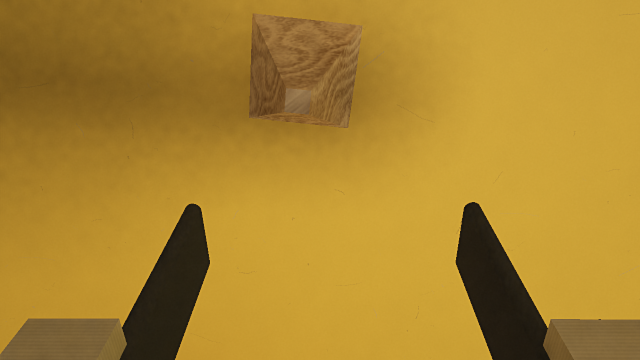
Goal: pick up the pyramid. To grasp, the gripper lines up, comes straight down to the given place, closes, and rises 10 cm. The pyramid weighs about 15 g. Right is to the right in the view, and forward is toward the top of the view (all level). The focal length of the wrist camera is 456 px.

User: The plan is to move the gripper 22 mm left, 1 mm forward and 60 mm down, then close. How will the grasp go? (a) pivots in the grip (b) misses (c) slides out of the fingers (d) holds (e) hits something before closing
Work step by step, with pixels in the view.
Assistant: Open fingertips: (184, 138) and (356, 136)
Their height above the table: 30 mm
Way in: clear.
The fingers overlap it by 3 mm from their tips.
They meet a corner or a slope.
That's too steep for friction to hold.
Answer: c

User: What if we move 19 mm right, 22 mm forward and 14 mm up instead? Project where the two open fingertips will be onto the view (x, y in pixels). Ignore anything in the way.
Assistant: (270, 185) and (590, 183)

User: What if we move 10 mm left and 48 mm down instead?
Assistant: (211, 154) and (394, 153)

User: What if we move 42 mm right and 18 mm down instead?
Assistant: (371, 201) and (596, 200)

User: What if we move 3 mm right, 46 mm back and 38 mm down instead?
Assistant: (254, 279) and (423, 278)

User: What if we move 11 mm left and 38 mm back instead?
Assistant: (182, 345) and (399, 346)

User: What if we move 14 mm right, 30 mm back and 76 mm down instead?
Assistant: (289, 190) and (436, 189)
